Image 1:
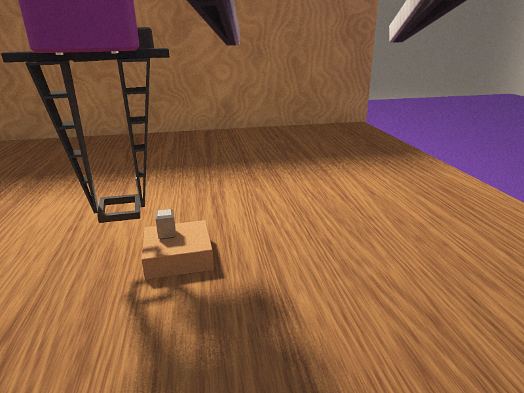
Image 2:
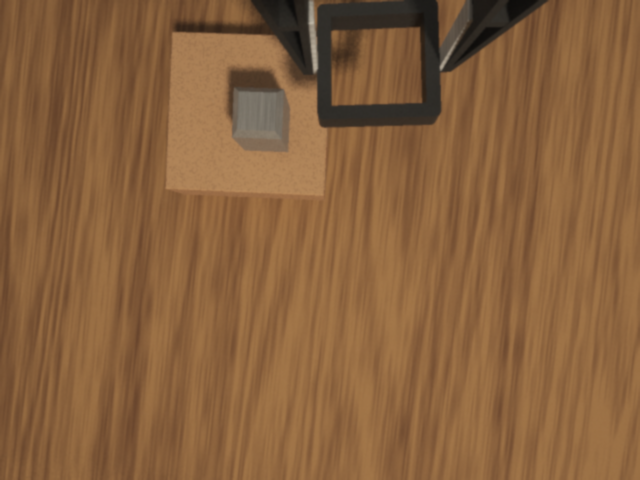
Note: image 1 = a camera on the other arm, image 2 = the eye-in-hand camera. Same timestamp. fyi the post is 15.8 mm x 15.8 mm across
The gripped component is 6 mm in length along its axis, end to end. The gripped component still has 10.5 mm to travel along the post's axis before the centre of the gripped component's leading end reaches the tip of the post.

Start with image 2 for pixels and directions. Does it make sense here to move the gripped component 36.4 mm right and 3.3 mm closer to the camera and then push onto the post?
Not yet. That move goes the wrong way. Swing the gripped component's tail end 6° closer to the camera, pivoting on its bottom. Turn it 3° clockwise, as seen from its tail end. Move the gripped component 36.4 mm left and 3.3 mm closer to the camera. Then guide it straight on.

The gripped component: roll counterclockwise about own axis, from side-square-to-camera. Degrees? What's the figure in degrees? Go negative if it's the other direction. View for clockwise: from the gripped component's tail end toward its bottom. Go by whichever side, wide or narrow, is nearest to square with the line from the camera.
+9
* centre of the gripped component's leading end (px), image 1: (120, 211)
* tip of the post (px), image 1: (164, 212)
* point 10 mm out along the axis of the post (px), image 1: (163, 202)
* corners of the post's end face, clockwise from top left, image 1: (157, 210), (171, 209), (171, 214), (157, 216)
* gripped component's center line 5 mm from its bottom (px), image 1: (119, 205)
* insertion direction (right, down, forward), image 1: [0.01, 0.92, 0.40]
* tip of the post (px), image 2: (256, 111)
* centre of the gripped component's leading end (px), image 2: (376, 70)
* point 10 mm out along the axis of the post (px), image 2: (250, 100)
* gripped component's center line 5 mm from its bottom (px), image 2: (377, 61)
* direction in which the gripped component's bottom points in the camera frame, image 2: [0.06, 0.09, 0.99]
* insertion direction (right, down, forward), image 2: [0.03, -0.01, 1.00]
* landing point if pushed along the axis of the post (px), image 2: (372, 84)
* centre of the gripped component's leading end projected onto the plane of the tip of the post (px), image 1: (122, 221)

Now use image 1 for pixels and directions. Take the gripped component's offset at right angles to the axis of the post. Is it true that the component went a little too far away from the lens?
No
